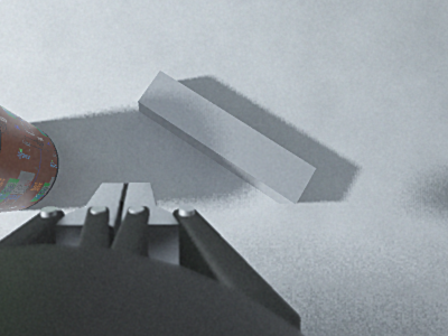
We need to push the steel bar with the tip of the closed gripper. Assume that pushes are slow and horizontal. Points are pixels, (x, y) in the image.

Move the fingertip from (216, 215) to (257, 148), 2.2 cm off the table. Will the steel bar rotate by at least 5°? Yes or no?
Yes
